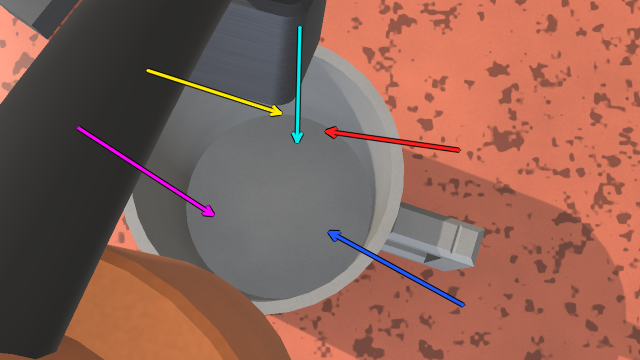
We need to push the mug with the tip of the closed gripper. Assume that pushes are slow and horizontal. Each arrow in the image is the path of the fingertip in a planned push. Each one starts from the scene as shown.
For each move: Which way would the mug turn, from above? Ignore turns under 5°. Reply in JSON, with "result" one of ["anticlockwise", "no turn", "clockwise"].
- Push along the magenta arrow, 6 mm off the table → {"result": "anticlockwise"}
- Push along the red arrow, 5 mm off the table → {"result": "anticlockwise"}
